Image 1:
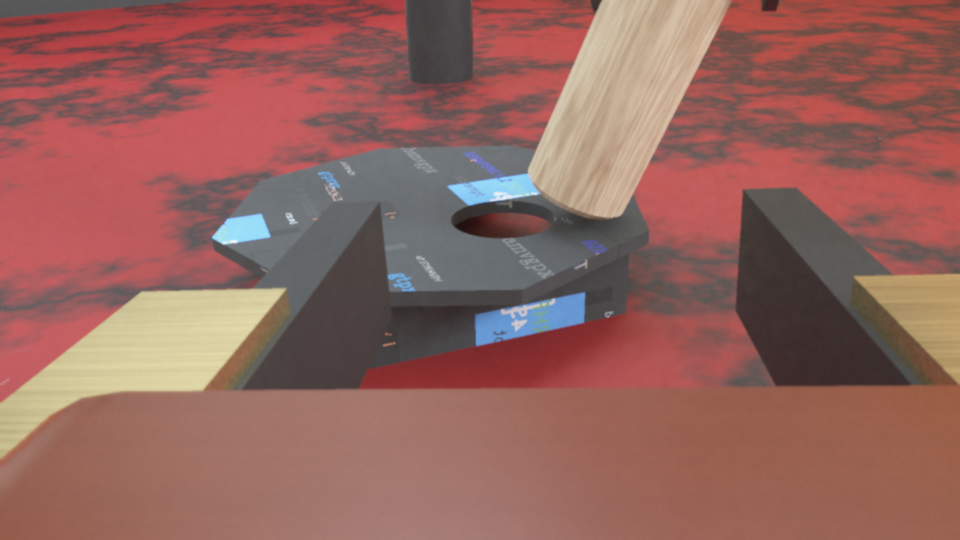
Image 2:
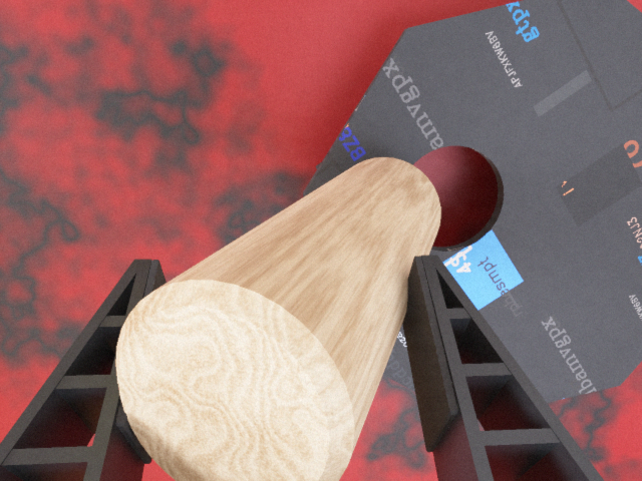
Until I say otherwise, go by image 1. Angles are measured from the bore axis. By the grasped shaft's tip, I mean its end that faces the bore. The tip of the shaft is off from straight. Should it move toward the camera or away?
toward

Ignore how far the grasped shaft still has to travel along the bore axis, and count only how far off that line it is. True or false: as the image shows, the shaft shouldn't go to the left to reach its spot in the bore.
False

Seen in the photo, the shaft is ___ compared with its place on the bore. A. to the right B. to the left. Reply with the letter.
A

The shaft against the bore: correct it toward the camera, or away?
away

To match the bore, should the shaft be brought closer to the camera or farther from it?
Farther

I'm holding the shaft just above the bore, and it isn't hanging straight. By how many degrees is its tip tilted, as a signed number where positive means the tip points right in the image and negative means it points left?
-22°

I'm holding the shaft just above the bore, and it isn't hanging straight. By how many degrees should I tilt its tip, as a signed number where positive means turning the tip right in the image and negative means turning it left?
22°
